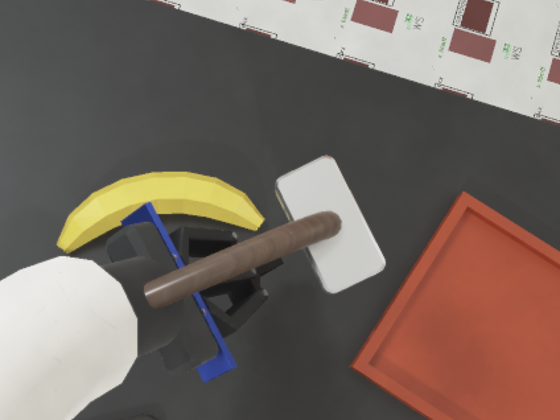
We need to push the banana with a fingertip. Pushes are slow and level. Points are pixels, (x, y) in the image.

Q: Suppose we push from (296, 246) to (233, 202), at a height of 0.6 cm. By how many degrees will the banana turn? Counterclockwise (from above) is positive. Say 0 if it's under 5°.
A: 15
